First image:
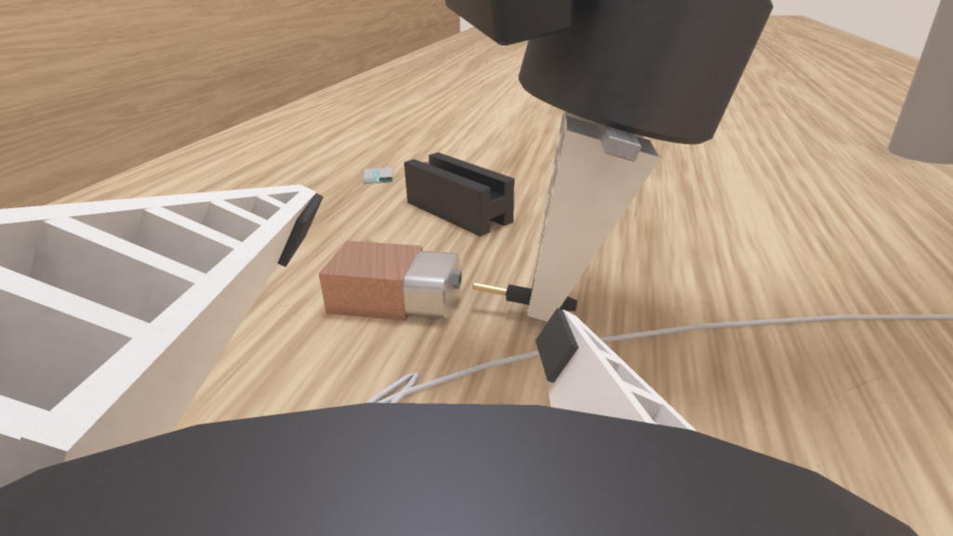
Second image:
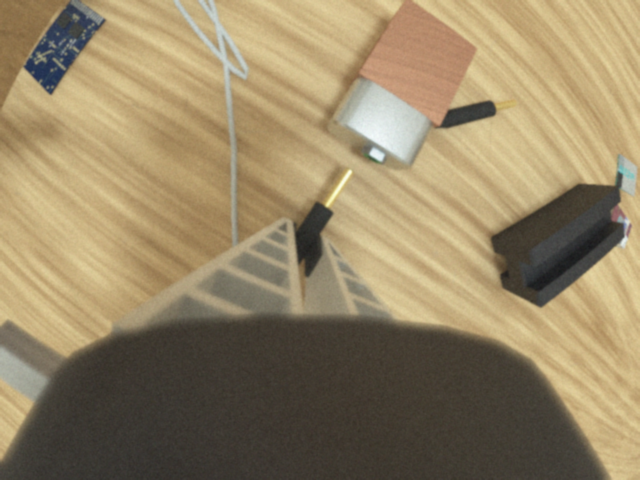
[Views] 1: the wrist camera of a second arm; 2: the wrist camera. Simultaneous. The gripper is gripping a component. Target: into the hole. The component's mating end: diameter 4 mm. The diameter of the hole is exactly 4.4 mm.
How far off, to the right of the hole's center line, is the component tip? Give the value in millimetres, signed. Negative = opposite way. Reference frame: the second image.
-5
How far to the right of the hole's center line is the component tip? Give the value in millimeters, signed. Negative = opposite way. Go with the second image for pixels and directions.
-5
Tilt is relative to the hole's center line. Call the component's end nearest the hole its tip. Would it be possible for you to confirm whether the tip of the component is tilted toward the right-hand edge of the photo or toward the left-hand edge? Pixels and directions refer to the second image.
It is tilted toward the right-hand edge.
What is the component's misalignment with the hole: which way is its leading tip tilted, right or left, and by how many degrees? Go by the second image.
Right, 5 degrees
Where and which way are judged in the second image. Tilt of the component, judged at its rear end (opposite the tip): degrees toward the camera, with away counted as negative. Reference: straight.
-4°
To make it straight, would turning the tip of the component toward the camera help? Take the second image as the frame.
No
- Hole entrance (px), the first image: (460, 279)
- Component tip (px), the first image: (473, 285)
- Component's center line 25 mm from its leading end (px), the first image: (520, 295)
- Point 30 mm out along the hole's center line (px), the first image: (517, 283)
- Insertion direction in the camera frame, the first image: [-0.98, -0.07, 0.16]
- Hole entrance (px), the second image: (372, 158)
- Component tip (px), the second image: (350, 169)
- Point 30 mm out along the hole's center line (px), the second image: (335, 224)
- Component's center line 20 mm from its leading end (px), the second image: (322, 211)
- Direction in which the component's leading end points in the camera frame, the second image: [0.55, -0.82, -0.15]
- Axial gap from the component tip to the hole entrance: 8 mm
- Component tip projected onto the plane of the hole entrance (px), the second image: (360, 151)
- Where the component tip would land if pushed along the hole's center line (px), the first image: (458, 284)
